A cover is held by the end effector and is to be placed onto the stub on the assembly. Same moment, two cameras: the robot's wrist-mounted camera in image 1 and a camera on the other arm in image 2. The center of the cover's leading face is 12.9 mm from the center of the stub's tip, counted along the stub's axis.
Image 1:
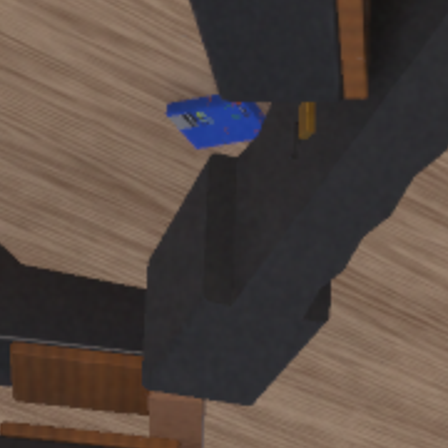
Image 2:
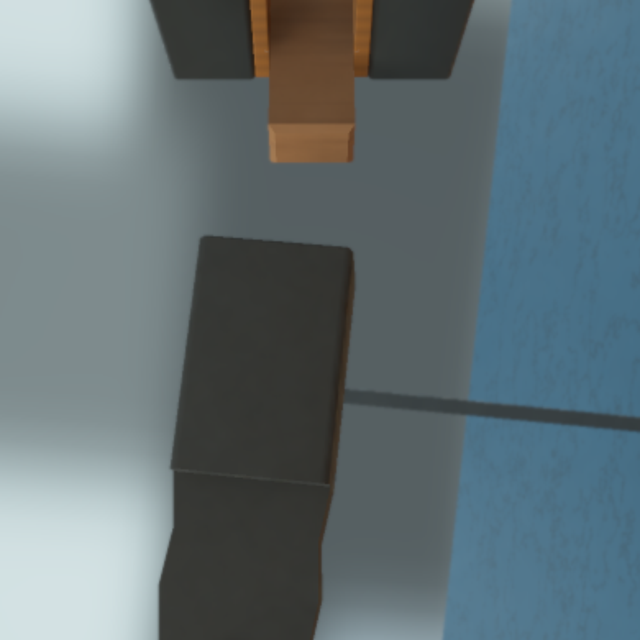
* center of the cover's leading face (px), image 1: (200, 332)
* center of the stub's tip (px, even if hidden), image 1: (178, 363)
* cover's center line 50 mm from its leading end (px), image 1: (366, 104)
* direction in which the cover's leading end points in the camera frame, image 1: [-0.40, 0.24, 0.88]
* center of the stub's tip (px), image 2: (311, 148)
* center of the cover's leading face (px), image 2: (281, 259)
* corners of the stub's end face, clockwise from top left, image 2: (274, 133), (348, 133), (347, 162), (276, 162)
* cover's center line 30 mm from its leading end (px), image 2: (249, 537)
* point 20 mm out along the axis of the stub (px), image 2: (311, 303)
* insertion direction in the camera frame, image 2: [0.00, -0.91, 0.42]
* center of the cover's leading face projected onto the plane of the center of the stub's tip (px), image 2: (282, 163)
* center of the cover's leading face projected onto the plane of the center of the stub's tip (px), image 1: (199, 389)
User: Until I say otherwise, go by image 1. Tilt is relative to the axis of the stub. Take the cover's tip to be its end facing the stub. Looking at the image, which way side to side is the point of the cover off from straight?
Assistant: Left
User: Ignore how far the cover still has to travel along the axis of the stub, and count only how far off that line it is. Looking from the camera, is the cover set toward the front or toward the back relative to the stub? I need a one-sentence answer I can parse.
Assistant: It is set toward the front.
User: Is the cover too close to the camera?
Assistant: Yes.
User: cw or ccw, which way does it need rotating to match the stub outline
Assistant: cw
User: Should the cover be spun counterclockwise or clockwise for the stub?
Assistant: Clockwise
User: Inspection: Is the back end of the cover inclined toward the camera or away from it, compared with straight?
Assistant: The back end is inclined 7.2° toward the camera.
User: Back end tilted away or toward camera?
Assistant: toward
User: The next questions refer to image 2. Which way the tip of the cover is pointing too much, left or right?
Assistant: It points too much to the right.
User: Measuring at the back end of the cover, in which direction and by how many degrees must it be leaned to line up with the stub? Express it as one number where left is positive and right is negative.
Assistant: -5.8°
